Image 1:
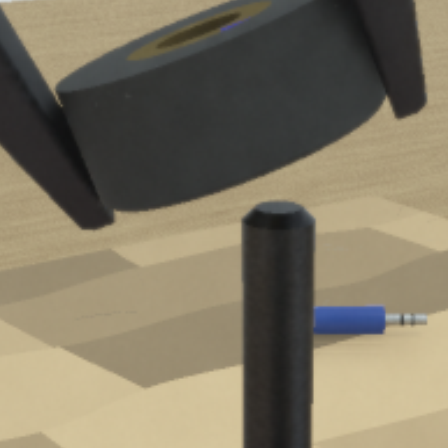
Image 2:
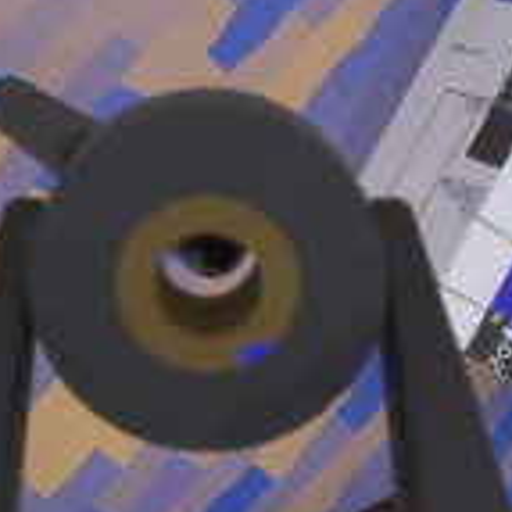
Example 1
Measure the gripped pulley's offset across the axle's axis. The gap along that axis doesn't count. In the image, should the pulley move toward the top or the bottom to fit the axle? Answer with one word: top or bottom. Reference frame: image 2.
bottom

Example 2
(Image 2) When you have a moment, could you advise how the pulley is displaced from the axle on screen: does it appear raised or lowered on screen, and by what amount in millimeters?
Raised, 1.8 mm

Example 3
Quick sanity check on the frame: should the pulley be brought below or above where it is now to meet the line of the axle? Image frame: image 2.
Below

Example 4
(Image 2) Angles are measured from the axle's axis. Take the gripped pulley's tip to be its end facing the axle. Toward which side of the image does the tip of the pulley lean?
Right

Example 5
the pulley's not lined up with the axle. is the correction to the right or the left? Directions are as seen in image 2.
to the right
